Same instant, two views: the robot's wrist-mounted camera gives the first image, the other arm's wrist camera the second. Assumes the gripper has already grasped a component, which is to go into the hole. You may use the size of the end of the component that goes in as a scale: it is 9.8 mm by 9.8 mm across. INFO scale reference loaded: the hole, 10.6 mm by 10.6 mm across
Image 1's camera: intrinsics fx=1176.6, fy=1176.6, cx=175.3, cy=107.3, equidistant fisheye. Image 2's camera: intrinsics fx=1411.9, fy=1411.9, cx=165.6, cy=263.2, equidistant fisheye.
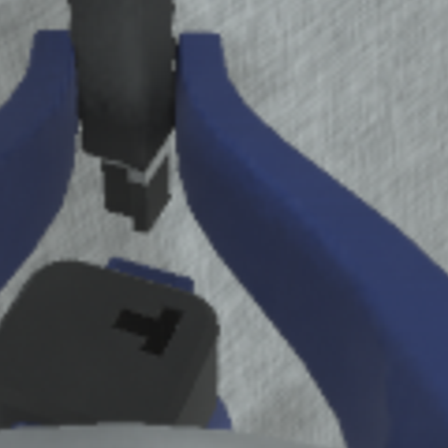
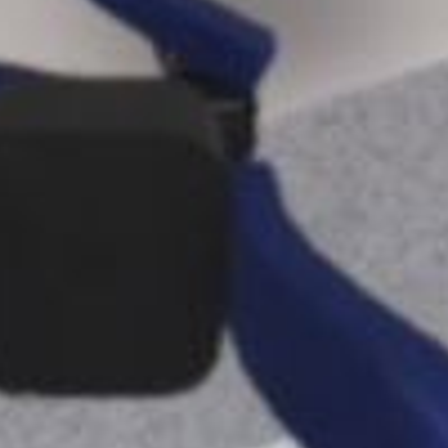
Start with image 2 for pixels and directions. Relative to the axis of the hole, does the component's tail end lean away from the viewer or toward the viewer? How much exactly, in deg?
2° away

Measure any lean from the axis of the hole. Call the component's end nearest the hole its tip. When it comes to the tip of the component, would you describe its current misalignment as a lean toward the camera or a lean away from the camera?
Toward

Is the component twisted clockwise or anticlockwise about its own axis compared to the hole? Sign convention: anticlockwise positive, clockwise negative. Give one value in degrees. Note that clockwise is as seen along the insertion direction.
-2

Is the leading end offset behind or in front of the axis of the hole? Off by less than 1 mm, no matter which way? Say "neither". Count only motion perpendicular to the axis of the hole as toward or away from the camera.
behind
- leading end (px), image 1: [134, 211]
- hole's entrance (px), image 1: [144, 324]
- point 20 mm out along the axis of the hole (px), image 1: [140, 248]
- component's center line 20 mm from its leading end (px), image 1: [128, 121]
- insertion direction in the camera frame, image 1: [0.02, 0.76, 0.65]
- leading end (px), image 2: [212, 161]
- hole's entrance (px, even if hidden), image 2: [134, 155]
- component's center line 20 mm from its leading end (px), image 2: [209, 120]
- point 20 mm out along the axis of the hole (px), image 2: [131, 108]
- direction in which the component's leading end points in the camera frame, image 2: [-0.01, 0.41, -0.91]
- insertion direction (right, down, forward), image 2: [0.04, 0.44, -0.90]
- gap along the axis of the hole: 0.0147 m
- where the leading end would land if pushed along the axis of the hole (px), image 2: [219, 199]
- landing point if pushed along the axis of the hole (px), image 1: [137, 266]

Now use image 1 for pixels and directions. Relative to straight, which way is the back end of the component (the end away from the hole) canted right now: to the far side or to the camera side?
Far side
